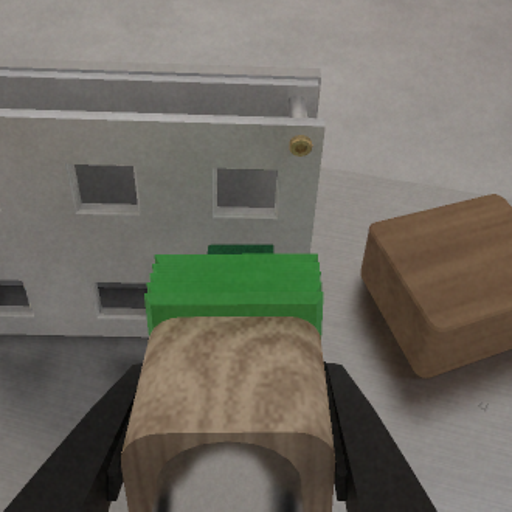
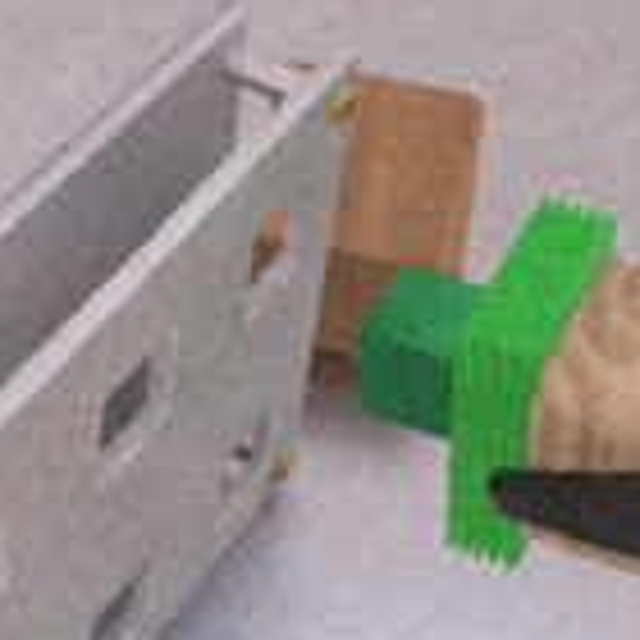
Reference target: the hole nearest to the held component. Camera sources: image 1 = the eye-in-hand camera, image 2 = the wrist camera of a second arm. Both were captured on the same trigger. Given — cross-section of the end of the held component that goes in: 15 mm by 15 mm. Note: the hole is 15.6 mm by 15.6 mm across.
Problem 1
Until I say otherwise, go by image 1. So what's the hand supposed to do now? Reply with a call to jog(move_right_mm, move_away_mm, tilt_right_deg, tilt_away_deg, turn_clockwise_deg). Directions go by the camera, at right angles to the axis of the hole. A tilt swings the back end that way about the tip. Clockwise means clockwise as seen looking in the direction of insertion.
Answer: jog(0.2, -7.0, 0, 9, 2)
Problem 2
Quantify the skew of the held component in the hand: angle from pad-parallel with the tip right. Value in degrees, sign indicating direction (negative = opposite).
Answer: -1
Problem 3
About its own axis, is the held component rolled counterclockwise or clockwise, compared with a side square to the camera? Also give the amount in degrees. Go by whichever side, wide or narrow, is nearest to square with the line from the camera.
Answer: Counterclockwise, 3 deg
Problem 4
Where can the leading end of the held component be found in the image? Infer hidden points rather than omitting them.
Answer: (241, 268)
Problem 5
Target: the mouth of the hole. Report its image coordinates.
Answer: (246, 194)
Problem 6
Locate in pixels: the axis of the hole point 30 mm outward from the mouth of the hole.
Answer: (241, 299)
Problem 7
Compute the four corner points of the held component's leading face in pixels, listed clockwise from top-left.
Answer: (210, 244), (272, 244), (272, 291), (212, 292)
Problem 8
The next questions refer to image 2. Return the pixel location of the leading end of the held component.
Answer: (380, 336)
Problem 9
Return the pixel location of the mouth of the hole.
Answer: (279, 249)
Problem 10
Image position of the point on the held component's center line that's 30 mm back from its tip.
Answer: (584, 401)
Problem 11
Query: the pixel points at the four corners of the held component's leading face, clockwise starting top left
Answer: (403, 266), (402, 343), (358, 407), (357, 329)
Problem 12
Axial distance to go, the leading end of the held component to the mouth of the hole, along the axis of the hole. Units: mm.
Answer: 17.0 mm
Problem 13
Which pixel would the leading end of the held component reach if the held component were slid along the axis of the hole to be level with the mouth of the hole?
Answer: (273, 288)
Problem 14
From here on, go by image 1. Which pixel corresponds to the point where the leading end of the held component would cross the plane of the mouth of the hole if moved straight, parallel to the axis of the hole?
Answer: (244, 214)
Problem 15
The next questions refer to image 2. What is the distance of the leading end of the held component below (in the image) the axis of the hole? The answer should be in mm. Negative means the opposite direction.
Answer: 5.2
